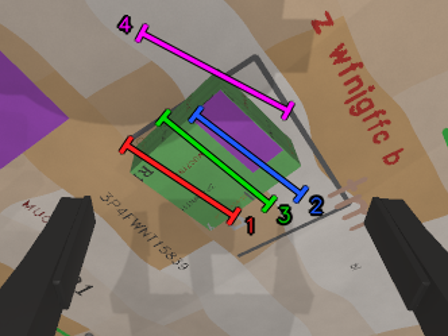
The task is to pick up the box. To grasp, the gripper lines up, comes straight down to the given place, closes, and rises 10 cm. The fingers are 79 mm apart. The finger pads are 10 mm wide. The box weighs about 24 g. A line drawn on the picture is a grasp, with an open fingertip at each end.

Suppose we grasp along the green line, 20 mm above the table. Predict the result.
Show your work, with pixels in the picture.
Open fingertips: [163, 117] and [269, 203]
Way in: clear.
The fingers overlap it by 5 mm from their tips.
Width at the pads: 59 mm
Once gripped, the pads press on it head-on.
Weight: about 24 g
Center of mass: [214, 155], 2 mm horizontally from the middle of where it's gripped
The pads can hold that.
Answer: It's held firmly, and lifts cleanly.
